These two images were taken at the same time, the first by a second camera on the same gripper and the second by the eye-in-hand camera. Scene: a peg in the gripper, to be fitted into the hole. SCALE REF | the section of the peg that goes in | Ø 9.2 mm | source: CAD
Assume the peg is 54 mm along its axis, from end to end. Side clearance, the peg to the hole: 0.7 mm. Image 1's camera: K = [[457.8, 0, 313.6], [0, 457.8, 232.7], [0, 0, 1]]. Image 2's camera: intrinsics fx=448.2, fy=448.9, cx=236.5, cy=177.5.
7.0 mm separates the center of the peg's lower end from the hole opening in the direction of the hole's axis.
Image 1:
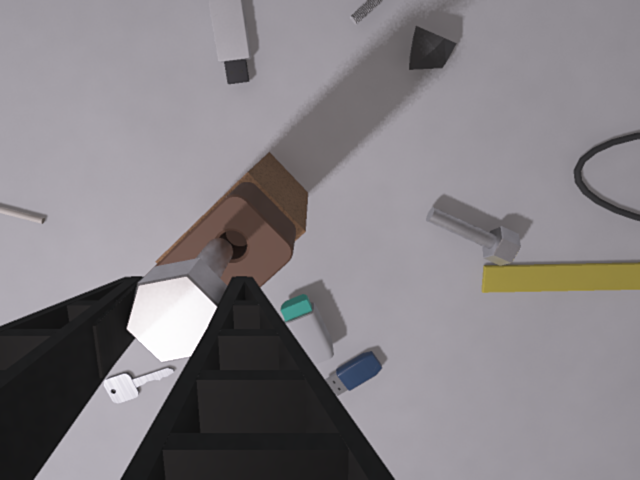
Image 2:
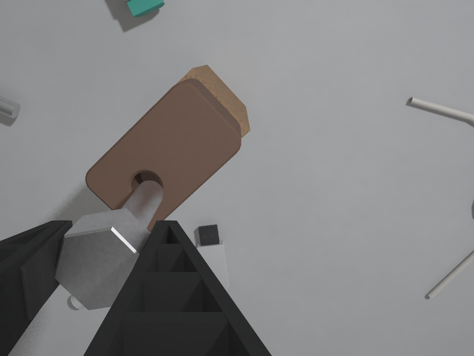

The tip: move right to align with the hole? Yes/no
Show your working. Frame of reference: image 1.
Tip at (219, 251), hole at (231, 245)
Gap along the axis ≈ 7.0 mm
Pushed straight in, it lands at (223, 245)
Its miss has a component of 8.7 px left
Scale that way ≈ 2.88 px/mm
Offset = 8.7 / 2.88 = 3.0 mm
So: Yes
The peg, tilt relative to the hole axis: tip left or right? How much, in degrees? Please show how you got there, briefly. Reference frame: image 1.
Tip at (219, 251)
50 mm back along its center line: (179, 311)
If it were straight, that would be at (174, 316)
The difference has a component of 4.9 px right
At about 4.42 px/mm, that's 4.9 / 4.42 = 1.1 mm
Its tail end leans asin(1.1 / 50) = 1° that way, so its tip points left
So: Left, 1 degree
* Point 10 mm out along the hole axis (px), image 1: (226, 254)
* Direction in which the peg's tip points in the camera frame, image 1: [-0.02, -0.23, 0.97]
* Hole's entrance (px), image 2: (145, 187)
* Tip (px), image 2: (150, 193)
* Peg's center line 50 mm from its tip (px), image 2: (105, 261)
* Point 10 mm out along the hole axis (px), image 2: (139, 195)
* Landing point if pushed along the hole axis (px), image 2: (153, 187)
